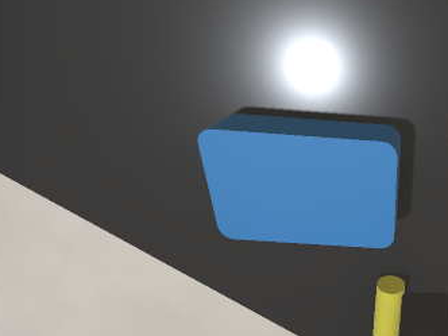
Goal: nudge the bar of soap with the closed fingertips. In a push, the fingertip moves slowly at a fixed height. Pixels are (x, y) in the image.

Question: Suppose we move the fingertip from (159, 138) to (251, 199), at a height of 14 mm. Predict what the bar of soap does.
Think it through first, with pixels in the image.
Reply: In the image, it goes mostly right.
The center of mass is at (310, 182).
The push's line passes below the center of mass.
Pushing right, below the center of mass, turns it counterclockwise.
Answer: It slides, and turns counterclockwise by about 15° (seen from above).
